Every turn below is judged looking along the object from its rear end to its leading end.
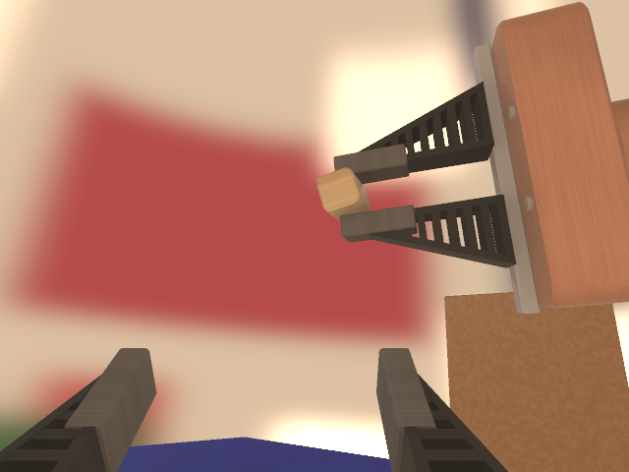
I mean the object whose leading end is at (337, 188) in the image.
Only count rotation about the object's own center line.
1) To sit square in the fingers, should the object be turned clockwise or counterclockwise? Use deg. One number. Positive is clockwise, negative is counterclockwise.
-10
